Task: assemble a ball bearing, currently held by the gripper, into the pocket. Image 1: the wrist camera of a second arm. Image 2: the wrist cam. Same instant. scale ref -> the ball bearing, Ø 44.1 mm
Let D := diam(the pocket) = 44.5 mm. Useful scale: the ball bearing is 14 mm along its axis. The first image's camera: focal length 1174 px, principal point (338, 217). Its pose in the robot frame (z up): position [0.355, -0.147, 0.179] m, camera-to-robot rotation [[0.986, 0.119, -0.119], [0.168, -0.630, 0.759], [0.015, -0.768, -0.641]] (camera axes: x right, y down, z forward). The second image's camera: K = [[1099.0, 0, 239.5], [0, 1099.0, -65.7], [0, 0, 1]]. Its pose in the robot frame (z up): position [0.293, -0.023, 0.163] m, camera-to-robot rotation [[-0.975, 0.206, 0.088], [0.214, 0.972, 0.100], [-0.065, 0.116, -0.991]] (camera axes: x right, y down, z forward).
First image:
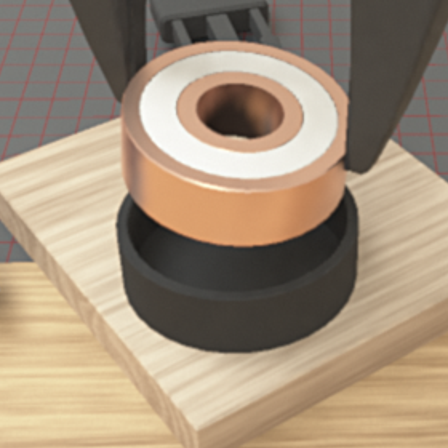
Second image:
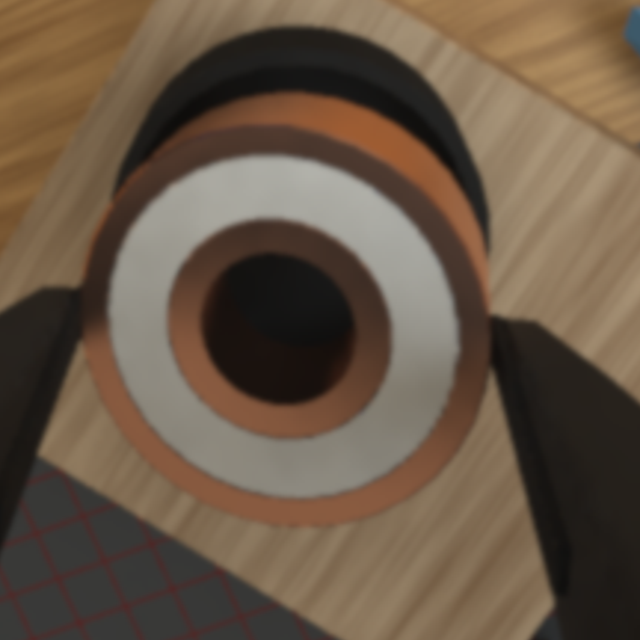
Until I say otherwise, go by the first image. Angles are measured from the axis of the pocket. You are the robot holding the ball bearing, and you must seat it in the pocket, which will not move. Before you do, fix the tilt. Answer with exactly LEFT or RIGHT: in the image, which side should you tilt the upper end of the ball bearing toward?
LEFT
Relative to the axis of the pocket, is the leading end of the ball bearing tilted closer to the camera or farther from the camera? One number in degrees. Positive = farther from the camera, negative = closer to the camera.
5
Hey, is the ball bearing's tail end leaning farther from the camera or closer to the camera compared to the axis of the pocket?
closer
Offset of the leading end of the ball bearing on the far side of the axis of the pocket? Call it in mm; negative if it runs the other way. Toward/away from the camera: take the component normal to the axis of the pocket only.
0.1
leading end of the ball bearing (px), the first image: (234, 164)
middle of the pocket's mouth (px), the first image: (238, 215)
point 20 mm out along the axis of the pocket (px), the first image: (233, 135)
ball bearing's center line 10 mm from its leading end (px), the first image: (238, 125)
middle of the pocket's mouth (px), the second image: (297, 235)
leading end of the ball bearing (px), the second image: (297, 278)
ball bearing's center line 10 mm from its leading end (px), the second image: (283, 314)
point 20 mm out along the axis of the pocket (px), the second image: (295, 305)
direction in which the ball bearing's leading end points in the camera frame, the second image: [0.21, -0.09, 0.97]
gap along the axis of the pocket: 12.8 mm
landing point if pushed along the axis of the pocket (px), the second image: (298, 235)
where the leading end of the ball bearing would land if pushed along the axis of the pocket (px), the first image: (237, 215)
